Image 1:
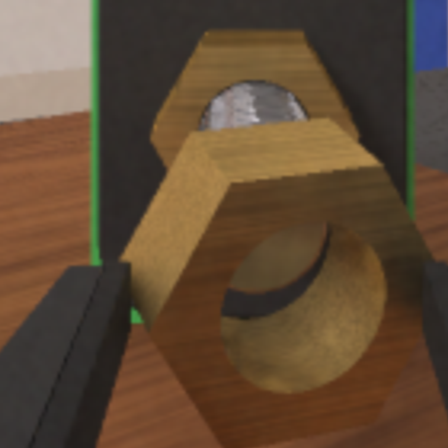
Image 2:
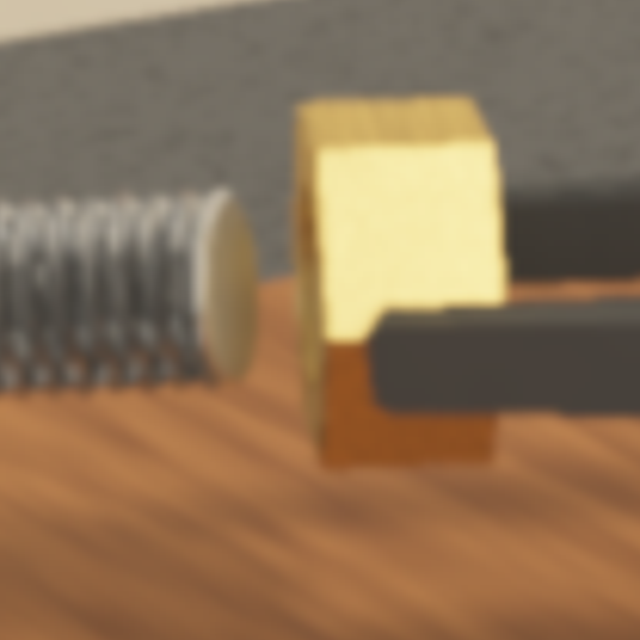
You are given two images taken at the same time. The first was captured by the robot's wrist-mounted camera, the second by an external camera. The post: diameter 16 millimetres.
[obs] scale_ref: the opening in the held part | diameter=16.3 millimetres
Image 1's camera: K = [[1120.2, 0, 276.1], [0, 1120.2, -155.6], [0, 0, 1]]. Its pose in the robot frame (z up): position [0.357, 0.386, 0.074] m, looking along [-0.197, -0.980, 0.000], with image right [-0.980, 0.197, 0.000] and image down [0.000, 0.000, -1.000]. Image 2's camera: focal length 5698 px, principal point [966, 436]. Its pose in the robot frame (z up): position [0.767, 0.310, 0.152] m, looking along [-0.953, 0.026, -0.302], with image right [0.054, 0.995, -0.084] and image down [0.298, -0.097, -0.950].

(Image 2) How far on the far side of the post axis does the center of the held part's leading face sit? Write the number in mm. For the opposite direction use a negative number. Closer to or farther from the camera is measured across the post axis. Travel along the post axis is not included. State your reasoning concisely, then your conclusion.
Image 2: leading end at [308, 285], post at [234, 289]
Image 1: leading end at [257, 243], post at [256, 223]
Let g be the gap along the axis, d the offset away from image 2's camera, and s the offset downward in image 2
s ≈ 0.0 mm
In image 2 it looks 5.7 mm out along the axis: 0.96 g + 0.26 d = 5.7
In image 1 it looks 0.0 mm across the axis (right is positive): 0.96 d - 0.29 s = 0.0
Solving: g = 5.9 mm, d = 0.0 mm
=> 0.0
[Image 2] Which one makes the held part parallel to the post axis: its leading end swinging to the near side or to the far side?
far side
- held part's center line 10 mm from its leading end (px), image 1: [291, 289]
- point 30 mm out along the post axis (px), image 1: [259, 347]
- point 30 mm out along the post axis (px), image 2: [610, 270]
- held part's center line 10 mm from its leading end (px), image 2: [436, 281]
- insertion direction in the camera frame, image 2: [-0.99, 0.04, 0.14]
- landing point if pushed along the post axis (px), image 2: [234, 289]
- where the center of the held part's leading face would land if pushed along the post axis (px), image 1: [257, 224]
